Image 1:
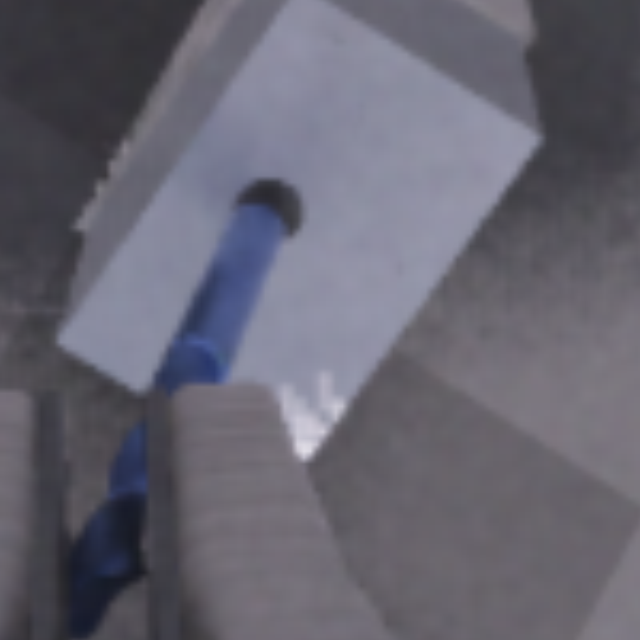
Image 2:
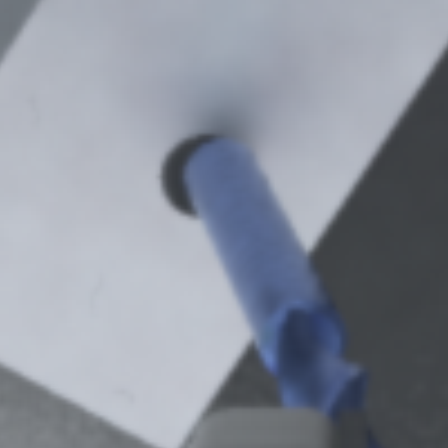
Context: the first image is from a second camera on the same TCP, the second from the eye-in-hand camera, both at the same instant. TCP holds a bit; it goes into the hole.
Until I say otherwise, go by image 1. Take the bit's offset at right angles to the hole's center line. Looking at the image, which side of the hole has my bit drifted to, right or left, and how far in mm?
Left, 0.8 mm
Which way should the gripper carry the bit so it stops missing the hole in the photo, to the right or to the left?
It should carry it to the right.
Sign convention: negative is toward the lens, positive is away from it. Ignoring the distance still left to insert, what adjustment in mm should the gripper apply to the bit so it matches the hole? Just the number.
-0.9
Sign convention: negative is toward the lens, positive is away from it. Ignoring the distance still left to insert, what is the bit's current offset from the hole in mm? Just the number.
0.9
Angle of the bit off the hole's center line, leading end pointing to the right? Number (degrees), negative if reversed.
+7
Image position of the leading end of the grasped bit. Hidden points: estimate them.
(256, 229)
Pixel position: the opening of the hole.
(269, 211)
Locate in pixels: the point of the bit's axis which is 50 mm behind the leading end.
(113, 551)
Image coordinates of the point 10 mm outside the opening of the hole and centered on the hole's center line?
(264, 261)
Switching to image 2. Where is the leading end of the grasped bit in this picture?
(221, 172)
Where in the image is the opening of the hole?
(205, 177)
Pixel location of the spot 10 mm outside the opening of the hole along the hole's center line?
(212, 240)
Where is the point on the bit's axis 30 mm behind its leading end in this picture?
(323, 380)
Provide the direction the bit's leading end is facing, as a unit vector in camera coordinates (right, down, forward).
[-0.23, -0.26, 0.94]
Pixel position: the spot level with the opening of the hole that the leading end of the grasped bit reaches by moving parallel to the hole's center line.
(220, 163)
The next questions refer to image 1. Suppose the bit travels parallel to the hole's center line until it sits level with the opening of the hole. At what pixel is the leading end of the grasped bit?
(257, 221)
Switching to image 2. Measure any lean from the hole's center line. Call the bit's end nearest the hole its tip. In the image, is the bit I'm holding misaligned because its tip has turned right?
No
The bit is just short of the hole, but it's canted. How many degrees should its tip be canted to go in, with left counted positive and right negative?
-7°
